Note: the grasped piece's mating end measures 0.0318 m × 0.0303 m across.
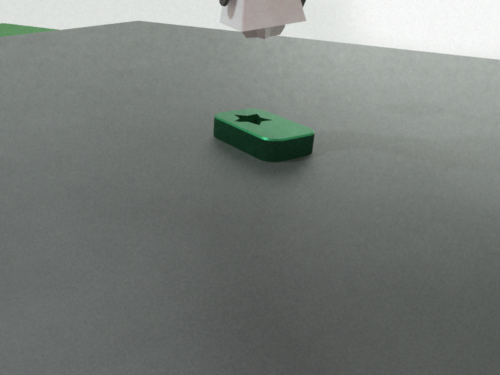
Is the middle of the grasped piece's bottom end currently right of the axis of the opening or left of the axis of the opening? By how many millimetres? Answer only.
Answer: right, 3.6 mm
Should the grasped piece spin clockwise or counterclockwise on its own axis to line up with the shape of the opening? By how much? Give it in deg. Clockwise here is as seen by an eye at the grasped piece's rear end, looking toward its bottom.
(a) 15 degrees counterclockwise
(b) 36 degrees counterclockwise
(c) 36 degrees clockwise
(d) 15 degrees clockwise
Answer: a
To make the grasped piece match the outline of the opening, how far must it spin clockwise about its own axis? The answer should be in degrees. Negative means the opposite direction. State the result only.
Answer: -15
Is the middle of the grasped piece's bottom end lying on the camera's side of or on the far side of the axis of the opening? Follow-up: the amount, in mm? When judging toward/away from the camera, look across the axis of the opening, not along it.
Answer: Can't tell exactly from this view: probably between 9.0 mm to the camera's side and 3.0 mm to the far side. A closer look or another angle would help.
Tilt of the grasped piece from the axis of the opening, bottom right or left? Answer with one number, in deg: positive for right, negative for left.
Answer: +8
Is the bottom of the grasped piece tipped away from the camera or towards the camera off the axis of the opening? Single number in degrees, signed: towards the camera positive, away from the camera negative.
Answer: -6
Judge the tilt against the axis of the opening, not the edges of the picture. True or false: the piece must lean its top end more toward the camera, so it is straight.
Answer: False
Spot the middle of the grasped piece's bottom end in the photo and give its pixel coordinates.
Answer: (262, 35)
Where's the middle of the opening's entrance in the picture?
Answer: (251, 118)
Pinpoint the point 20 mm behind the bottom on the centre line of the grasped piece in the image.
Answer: (261, 6)
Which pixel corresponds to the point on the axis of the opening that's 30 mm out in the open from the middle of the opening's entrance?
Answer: (254, 80)
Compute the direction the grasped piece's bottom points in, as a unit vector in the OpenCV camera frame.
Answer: [0.07, 0.87, 0.49]
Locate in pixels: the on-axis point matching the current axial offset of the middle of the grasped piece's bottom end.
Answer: (257, 34)
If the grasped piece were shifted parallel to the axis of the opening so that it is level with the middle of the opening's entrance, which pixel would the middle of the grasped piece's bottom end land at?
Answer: (255, 120)
